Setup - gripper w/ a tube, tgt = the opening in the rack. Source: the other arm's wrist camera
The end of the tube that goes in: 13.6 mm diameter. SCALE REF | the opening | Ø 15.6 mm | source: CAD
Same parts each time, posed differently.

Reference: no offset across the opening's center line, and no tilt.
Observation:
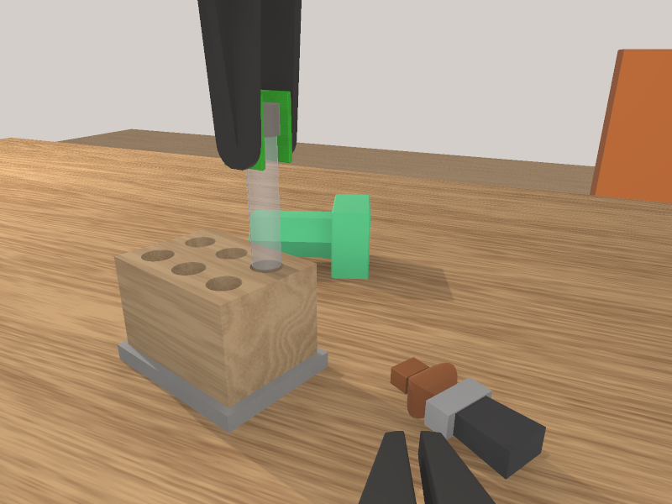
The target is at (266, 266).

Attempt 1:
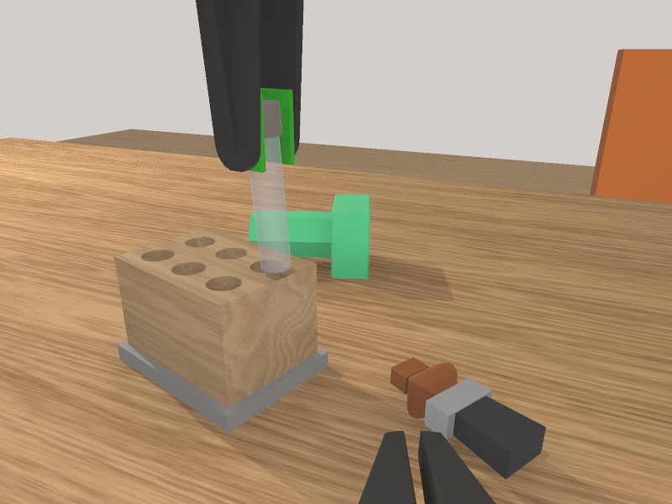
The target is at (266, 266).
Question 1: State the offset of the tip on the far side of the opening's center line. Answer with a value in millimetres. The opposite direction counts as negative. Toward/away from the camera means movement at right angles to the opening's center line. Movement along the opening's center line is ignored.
-6.6
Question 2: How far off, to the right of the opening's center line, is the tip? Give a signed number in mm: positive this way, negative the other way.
+4.3
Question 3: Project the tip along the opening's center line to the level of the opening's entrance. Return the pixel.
(276, 271)

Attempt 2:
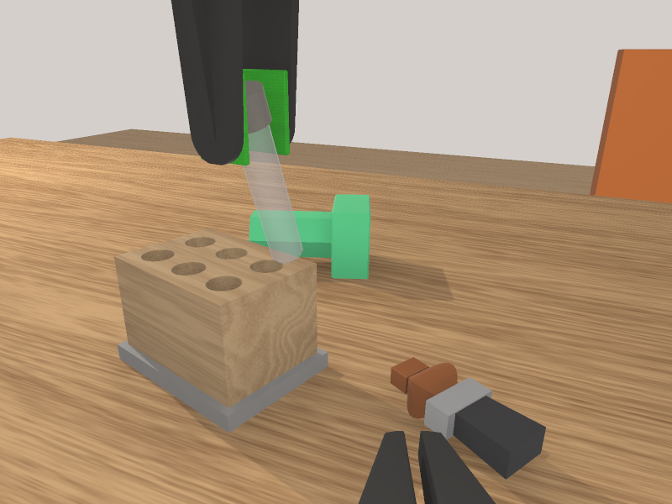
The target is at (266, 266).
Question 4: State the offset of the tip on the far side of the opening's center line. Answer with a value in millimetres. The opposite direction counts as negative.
-16.5
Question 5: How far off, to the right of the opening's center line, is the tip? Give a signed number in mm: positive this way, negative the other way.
+9.4
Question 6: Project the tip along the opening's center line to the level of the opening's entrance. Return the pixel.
(288, 279)

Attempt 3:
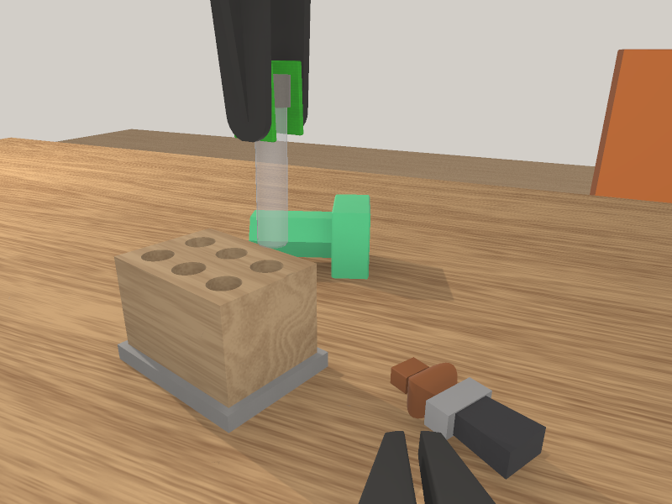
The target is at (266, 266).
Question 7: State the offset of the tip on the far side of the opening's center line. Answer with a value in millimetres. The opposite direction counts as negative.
-2.3
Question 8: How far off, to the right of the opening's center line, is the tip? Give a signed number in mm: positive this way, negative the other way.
+3.1
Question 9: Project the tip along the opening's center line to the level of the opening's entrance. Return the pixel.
(273, 267)

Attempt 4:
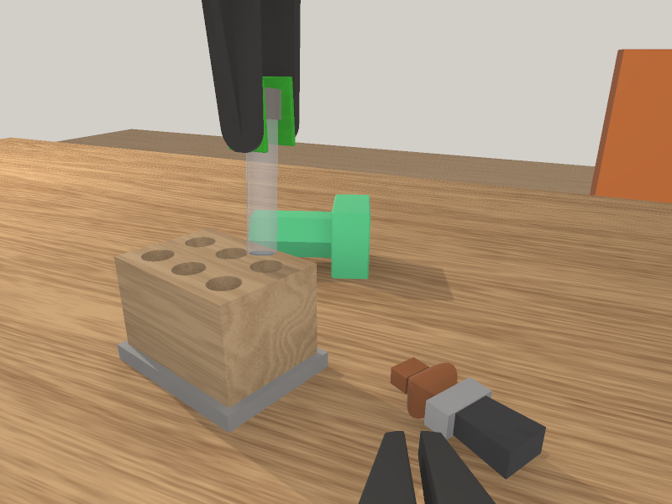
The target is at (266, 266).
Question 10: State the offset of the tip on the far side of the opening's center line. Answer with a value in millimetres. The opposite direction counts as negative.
+1.6
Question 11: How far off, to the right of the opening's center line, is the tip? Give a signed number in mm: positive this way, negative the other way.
-1.9
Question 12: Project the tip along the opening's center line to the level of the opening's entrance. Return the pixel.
(262, 265)

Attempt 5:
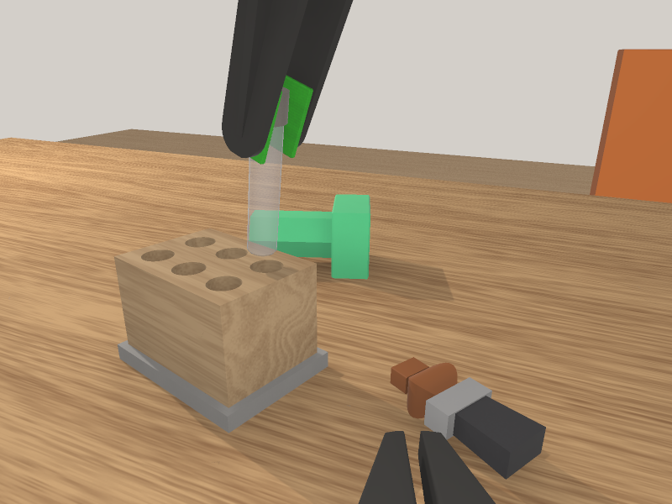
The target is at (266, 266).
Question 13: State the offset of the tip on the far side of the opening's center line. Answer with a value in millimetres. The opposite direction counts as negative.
+1.7
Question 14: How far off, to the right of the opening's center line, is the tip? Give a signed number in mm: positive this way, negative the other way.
-1.9
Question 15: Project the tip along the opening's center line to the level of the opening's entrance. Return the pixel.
(262, 265)
